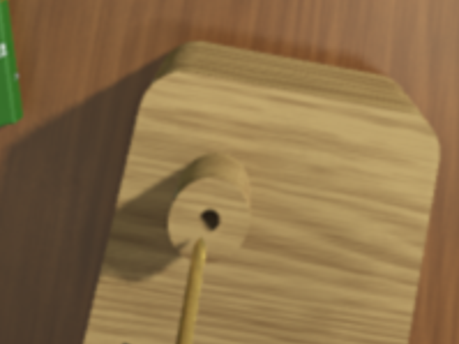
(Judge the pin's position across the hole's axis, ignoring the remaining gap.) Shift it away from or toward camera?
Toward

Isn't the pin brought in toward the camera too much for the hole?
No

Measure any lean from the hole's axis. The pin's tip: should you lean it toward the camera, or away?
away

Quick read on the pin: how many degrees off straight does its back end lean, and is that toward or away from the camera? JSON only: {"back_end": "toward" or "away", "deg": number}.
{"back_end": "away", "deg": 3}

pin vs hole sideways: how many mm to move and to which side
1.1 mm, right

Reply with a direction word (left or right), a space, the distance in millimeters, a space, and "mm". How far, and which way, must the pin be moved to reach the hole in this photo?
right 1.1 mm
